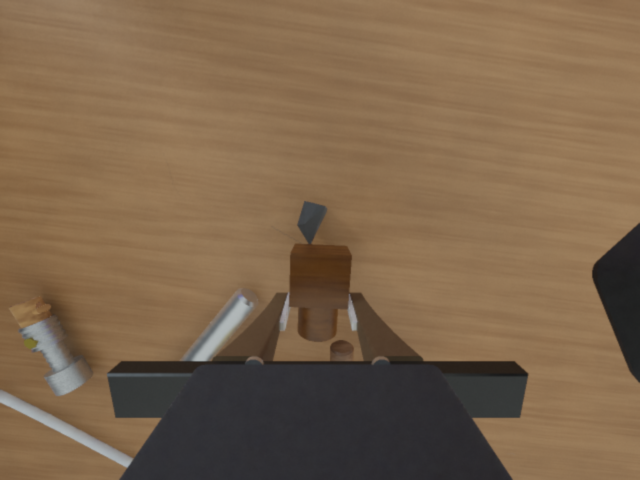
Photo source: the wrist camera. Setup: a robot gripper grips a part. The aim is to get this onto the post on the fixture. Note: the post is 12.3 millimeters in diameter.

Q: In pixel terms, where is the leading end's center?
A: (317, 330)
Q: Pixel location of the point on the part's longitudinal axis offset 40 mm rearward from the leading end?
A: (320, 257)
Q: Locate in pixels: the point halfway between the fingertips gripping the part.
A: (318, 295)
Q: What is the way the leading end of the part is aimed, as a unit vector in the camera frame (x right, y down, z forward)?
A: [-0.05, 0.98, 0.19]
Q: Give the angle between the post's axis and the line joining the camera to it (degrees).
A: 55°
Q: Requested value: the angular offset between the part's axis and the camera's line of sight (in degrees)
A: 59°
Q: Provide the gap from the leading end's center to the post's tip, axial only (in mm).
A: 5.7 mm
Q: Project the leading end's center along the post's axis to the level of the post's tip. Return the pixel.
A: (317, 340)
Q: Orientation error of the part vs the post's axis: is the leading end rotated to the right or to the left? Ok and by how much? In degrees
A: left, 3°
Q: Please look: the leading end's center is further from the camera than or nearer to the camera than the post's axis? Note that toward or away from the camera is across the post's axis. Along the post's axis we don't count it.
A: further
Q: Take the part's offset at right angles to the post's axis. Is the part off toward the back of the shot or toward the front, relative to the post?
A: Toward the back
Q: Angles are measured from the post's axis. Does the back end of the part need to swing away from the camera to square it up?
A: No
